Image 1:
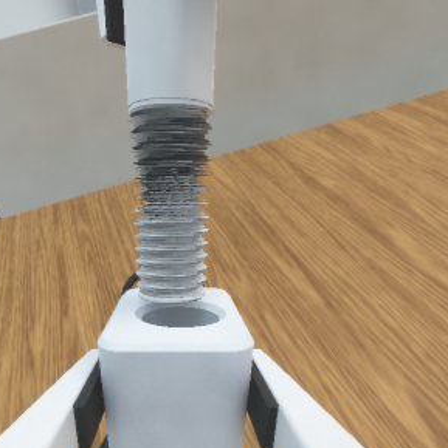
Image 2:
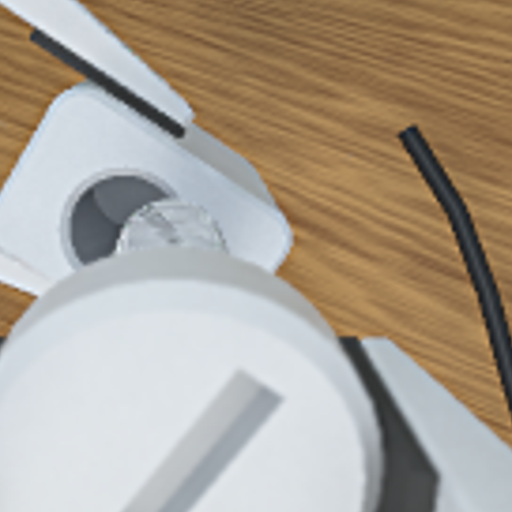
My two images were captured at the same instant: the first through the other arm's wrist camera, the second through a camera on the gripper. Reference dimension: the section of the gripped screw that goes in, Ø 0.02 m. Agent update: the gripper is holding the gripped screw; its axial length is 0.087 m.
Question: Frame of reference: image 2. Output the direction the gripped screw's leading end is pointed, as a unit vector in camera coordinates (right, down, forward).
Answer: [0.00, -0.38, 0.92]
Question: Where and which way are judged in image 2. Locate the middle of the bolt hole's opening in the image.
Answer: [124, 233]
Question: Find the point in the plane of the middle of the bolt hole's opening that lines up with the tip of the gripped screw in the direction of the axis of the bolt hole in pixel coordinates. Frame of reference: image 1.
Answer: [171, 302]
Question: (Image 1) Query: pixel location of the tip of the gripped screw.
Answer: [171, 295]
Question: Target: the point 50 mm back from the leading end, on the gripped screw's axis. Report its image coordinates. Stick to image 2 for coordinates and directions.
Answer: [171, 345]
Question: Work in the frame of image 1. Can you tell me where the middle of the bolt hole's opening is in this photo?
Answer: [180, 312]
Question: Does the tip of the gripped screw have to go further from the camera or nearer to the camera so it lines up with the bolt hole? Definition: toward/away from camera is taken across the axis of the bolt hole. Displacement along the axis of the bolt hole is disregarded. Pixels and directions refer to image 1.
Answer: nearer
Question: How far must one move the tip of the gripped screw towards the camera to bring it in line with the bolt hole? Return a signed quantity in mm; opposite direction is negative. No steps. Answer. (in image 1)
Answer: +8.9
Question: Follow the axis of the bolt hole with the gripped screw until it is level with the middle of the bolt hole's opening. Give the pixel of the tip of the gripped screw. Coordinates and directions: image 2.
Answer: [171, 247]
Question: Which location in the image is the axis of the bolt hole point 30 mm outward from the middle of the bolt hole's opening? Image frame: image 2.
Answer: [114, 277]
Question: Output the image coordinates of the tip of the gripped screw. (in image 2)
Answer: [171, 250]
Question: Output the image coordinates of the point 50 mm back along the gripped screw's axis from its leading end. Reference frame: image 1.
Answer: [170, 75]
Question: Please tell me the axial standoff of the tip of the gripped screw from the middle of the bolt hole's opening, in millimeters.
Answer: 2.2 mm
